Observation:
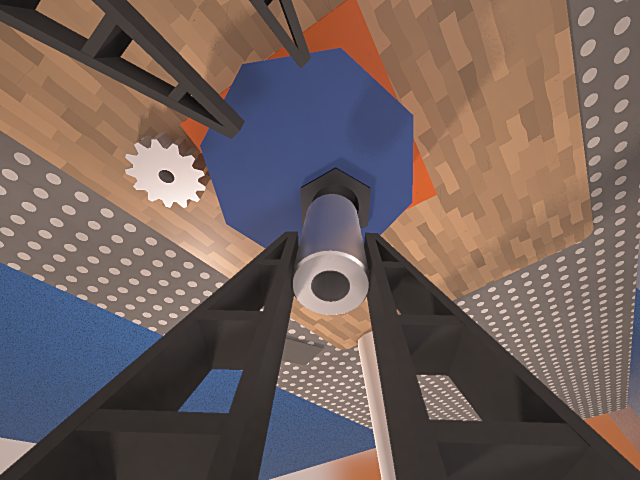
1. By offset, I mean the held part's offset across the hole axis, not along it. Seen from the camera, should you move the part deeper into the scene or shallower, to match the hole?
Deeper

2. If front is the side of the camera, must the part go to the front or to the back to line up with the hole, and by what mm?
To the back, 1.5 mm.

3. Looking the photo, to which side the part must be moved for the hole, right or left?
Right

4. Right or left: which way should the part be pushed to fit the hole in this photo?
It should be pushed to the right.

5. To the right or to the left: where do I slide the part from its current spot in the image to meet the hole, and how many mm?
To the right, 1.9 mm
